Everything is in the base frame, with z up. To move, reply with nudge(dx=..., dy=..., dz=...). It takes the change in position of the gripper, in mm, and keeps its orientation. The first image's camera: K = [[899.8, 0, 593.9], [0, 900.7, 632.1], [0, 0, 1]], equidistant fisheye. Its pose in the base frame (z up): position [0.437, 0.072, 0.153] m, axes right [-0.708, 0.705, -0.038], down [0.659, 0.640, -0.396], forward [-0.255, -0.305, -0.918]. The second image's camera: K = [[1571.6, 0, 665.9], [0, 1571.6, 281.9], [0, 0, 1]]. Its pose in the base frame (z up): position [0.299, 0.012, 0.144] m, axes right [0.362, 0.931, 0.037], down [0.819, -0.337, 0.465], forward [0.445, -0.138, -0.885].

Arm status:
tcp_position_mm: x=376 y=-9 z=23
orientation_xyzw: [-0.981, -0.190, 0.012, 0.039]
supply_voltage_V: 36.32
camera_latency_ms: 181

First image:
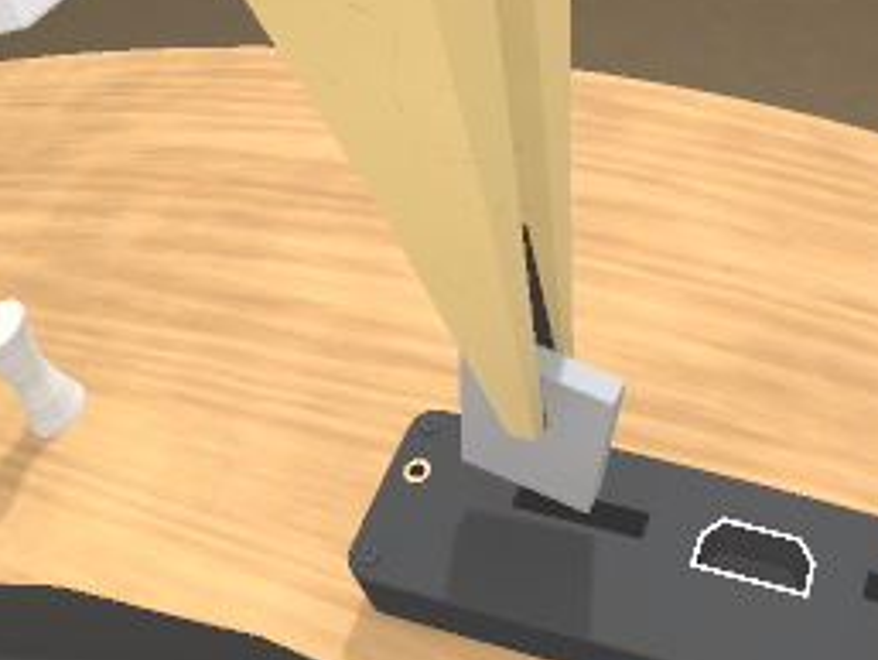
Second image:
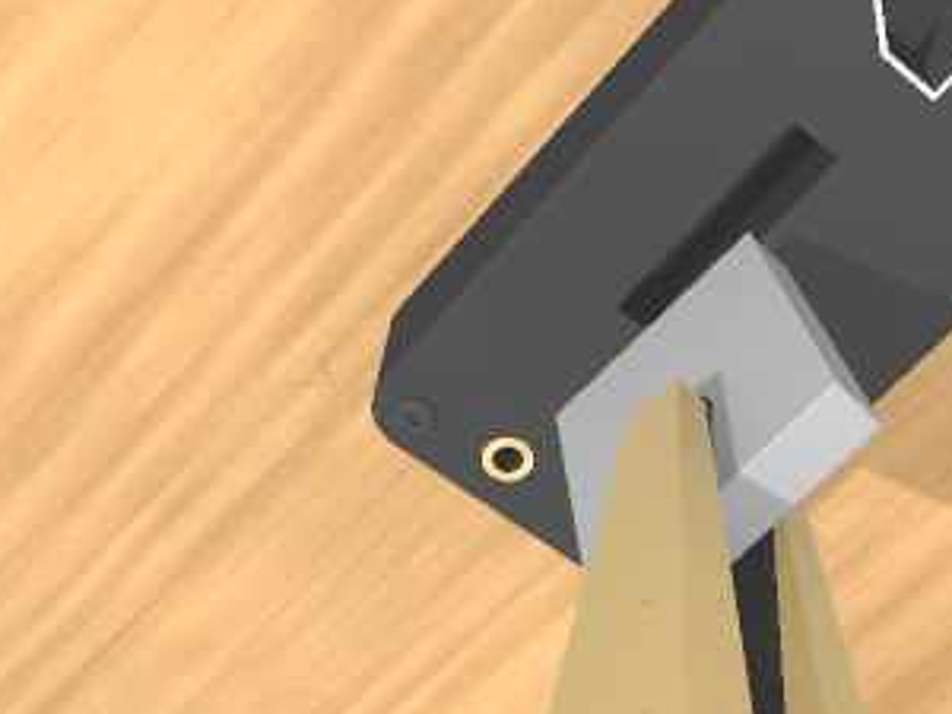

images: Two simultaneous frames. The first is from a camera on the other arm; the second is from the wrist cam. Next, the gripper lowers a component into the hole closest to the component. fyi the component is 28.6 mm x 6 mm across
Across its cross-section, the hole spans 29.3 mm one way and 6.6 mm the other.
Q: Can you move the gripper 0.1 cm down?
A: nudge(dx=0, dy=0, dz=-1)
